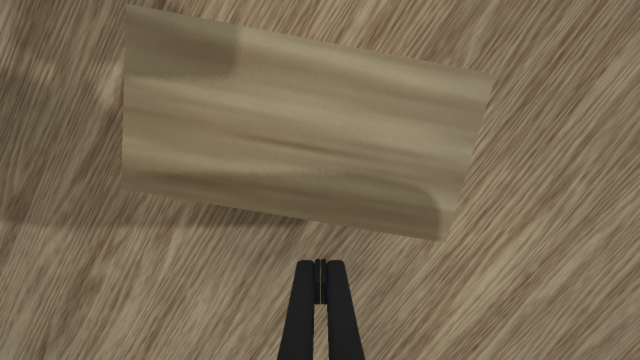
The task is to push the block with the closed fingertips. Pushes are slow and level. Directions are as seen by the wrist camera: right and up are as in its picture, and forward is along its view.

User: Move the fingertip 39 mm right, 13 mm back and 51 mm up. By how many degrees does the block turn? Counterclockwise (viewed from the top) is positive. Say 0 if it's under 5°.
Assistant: 34

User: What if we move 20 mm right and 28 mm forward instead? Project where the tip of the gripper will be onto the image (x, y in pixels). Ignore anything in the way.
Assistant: (363, 253)

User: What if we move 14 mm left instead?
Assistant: (282, 269)

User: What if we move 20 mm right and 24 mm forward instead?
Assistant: (364, 255)

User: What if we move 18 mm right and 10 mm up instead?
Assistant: (369, 243)

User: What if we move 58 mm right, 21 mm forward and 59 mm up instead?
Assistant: (451, 122)

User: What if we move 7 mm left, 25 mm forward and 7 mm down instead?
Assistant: (305, 269)
